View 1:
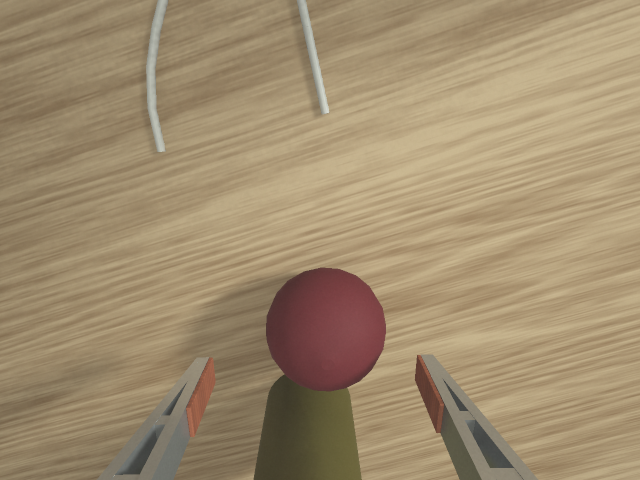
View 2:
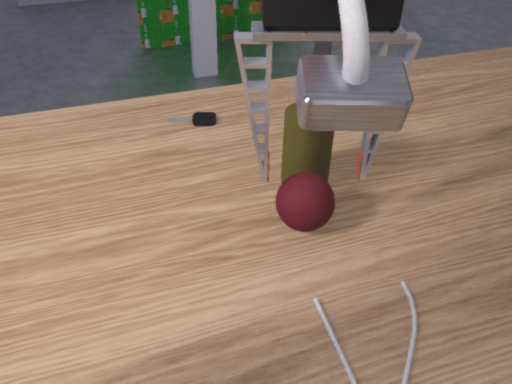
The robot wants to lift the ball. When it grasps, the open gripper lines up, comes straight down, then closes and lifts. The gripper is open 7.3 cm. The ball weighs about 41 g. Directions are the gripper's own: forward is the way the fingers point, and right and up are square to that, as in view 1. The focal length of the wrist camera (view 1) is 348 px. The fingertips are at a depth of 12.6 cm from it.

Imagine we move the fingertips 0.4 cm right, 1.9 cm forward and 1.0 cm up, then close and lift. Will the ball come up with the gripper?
Yes.

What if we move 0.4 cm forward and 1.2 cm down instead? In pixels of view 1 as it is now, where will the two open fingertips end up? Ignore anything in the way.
(220, 389) and (410, 386)

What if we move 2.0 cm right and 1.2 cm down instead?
(271, 396) and (465, 393)

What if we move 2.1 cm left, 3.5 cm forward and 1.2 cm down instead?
(192, 342) and (348, 340)

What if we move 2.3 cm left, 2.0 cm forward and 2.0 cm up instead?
(165, 294) and (347, 292)

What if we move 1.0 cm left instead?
(186, 370) and (388, 367)

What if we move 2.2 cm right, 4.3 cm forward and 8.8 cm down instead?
(290, 452) and (420, 450)

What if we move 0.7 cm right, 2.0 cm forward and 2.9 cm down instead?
(248, 395) and (412, 392)
